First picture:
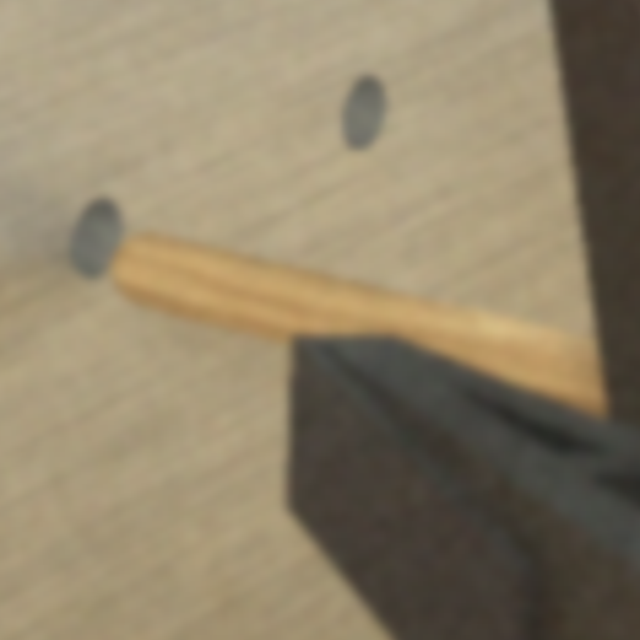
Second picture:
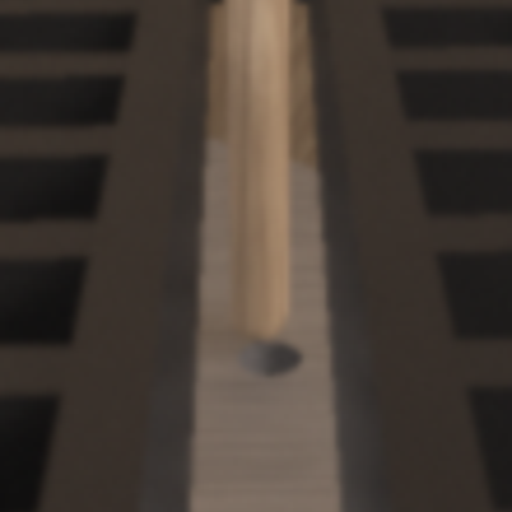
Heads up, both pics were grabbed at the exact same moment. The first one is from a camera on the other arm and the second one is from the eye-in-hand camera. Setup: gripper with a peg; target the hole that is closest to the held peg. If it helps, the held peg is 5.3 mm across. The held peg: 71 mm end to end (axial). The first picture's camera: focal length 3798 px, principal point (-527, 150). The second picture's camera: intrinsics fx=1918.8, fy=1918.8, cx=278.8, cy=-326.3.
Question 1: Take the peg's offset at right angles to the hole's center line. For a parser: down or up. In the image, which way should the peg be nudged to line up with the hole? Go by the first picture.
up

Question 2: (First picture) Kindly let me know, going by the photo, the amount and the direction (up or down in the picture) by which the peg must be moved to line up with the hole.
Up, 1 mm

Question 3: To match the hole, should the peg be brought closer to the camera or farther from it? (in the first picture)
Closer

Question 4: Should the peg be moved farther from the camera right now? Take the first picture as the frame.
No
